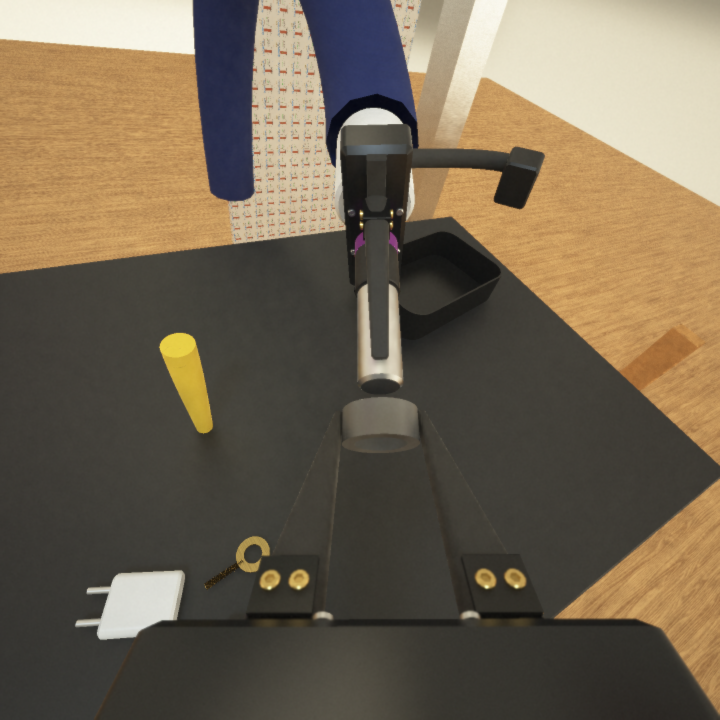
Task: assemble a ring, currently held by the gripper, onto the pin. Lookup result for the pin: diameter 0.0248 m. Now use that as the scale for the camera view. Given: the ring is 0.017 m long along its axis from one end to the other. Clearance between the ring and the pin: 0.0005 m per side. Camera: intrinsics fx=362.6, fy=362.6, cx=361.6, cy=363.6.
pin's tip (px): (380, 386)
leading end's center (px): (379, 410)
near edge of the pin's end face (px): (380, 378)
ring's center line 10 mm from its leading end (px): (380, 429)
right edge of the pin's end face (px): (400, 386)
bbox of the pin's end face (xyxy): [361, 378, 399, 394]
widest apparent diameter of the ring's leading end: 75 px
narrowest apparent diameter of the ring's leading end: 25 px
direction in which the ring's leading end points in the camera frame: [-0.01, -0.89, 0.45]
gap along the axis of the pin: 14.3 mm
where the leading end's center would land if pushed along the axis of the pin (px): (378, 385)
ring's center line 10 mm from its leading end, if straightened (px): (380, 429)

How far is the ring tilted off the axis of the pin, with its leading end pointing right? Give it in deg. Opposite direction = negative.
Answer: 0.0

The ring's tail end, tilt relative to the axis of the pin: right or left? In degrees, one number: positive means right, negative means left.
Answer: 0.0

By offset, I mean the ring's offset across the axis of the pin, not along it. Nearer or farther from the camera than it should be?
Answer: nearer

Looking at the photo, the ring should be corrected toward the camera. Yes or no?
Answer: No
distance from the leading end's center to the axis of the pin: 2.7 mm
